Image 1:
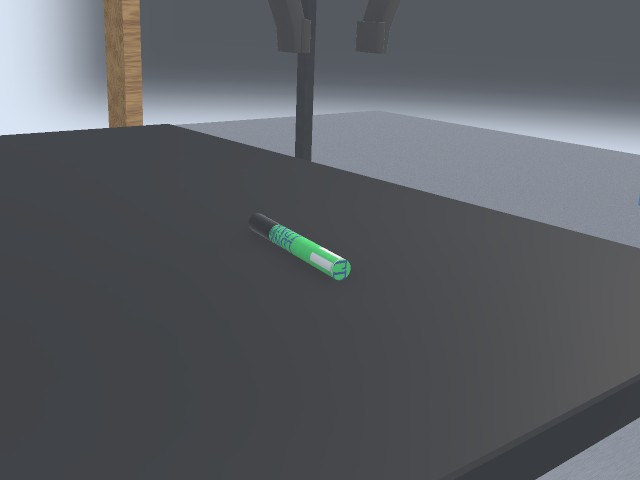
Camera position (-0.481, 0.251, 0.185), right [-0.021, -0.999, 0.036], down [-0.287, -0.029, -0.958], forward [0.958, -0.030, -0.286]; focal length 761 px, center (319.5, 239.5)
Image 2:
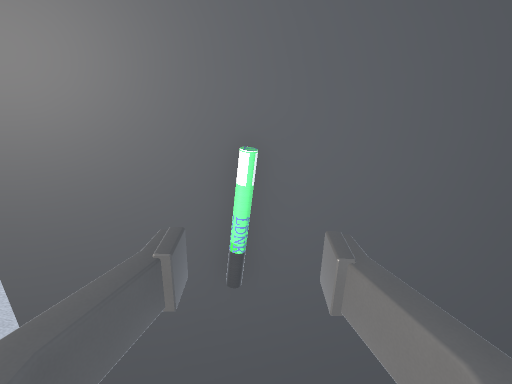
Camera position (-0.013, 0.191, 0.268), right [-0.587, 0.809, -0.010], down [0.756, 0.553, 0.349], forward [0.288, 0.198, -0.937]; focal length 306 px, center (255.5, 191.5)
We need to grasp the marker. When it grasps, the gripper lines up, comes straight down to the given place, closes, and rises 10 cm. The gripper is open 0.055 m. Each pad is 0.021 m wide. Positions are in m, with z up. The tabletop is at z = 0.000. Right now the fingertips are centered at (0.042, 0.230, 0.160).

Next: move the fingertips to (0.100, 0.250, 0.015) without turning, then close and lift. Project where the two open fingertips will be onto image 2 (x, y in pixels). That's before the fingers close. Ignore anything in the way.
(207, 223) and (267, 225)

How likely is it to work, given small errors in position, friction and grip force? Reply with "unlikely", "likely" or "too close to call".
unlikely
